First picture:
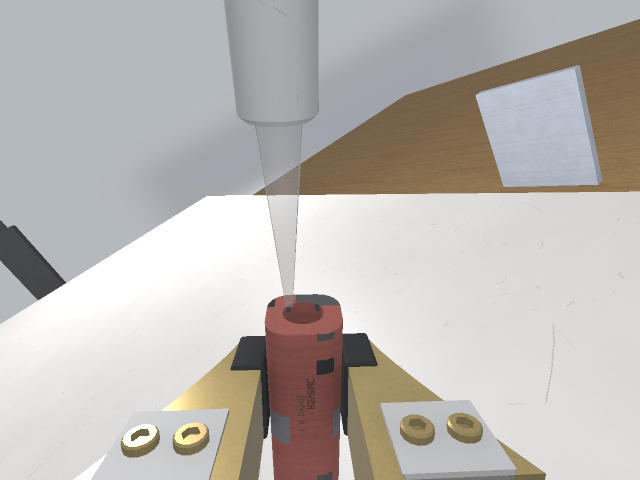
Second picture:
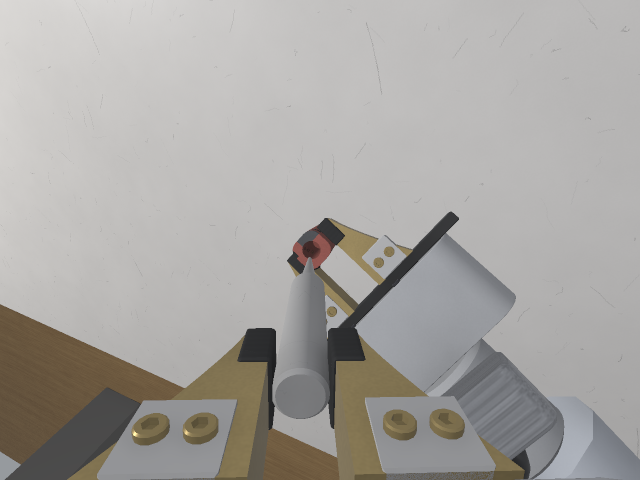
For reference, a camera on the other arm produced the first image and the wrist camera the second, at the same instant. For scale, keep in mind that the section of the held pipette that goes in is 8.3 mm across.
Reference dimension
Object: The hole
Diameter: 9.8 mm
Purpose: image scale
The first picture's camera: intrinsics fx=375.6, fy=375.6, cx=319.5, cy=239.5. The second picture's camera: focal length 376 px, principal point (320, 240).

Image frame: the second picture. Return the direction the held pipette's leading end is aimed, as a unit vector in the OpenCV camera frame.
[-0.01, -0.24, 0.97]

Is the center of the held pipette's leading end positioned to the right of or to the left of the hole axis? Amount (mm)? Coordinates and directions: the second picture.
0.3 mm left

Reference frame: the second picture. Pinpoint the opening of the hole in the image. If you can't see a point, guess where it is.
(311, 250)

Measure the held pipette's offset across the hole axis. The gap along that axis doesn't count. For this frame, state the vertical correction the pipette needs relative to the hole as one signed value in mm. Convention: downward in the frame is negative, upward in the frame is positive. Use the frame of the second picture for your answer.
+4.0 mm

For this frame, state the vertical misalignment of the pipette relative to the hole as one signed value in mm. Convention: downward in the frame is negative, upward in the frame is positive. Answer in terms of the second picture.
-4.0 mm

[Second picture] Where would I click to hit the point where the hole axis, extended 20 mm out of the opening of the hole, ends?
(305, 255)

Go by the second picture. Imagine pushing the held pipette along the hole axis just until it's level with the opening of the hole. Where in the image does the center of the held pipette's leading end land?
(310, 257)

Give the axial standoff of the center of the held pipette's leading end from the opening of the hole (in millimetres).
3.4

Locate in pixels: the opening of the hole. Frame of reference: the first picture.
(303, 312)

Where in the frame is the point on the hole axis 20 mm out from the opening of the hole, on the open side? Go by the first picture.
(302, 232)

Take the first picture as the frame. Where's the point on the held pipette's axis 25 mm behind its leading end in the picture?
(283, 205)

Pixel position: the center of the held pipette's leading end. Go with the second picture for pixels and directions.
(309, 258)

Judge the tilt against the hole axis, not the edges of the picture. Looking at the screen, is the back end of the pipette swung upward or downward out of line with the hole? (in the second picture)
downward

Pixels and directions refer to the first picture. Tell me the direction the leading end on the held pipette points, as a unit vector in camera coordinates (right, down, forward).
[0.00, 0.86, 0.52]

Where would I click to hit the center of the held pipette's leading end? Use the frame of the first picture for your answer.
(289, 305)

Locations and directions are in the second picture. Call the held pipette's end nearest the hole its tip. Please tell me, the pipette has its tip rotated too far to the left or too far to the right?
Too far to the left.

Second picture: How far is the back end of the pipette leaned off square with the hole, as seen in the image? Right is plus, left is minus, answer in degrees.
7°

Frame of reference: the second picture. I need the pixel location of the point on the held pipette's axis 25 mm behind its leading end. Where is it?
(308, 274)

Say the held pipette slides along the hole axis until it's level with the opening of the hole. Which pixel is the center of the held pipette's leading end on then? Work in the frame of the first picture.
(289, 318)

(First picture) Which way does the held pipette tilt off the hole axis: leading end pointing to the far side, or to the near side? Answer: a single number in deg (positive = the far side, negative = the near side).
10

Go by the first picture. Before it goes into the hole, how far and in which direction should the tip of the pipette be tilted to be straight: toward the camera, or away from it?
10° toward the camera
